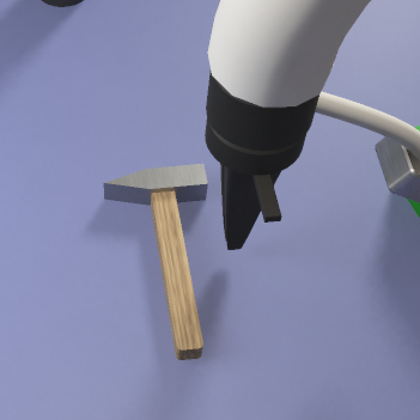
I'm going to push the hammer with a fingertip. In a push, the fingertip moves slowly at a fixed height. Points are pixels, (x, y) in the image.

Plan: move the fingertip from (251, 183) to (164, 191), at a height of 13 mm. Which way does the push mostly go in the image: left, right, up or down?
left

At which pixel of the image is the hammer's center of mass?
(165, 193)

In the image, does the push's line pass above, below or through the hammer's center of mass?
Through it

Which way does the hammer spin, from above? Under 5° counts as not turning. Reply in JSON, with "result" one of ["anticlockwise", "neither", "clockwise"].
{"result": "neither"}
